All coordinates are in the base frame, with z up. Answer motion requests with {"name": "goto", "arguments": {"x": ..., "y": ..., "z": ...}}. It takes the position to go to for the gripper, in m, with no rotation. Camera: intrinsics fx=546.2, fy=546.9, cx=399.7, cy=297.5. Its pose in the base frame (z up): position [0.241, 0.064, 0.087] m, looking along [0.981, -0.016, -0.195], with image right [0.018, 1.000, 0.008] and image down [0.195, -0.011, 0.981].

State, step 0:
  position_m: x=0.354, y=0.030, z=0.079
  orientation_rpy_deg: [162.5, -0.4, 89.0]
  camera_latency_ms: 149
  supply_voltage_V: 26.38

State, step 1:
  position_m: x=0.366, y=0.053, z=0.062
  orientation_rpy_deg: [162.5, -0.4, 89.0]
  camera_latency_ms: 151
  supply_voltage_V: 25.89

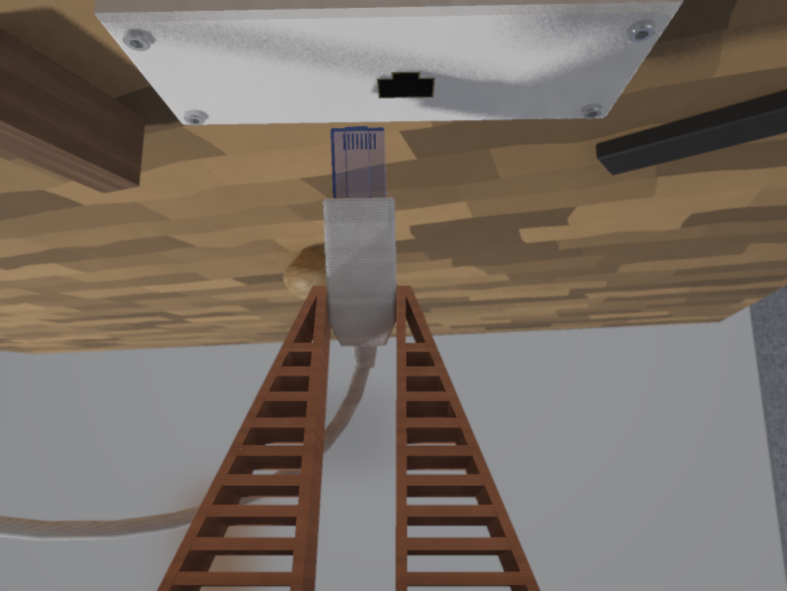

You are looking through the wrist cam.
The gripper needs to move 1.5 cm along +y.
{"name": "goto", "arguments": {"x": 0.366, "y": 0.068, "z": 0.062}}

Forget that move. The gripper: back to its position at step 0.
{"name": "goto", "arguments": {"x": 0.354, "y": 0.030, "z": 0.079}}
